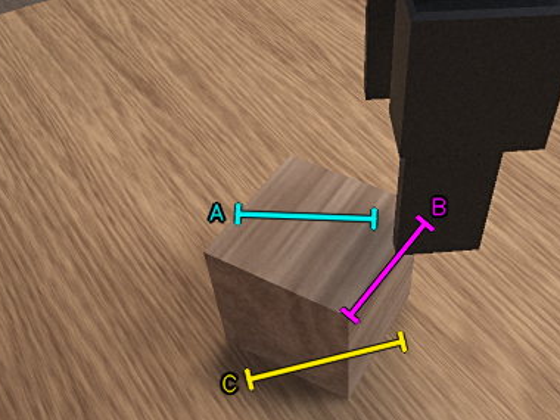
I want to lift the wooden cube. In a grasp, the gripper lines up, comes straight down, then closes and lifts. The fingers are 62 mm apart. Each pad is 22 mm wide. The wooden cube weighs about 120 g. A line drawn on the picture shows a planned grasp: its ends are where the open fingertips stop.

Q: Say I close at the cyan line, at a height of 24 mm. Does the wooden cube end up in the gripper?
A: No
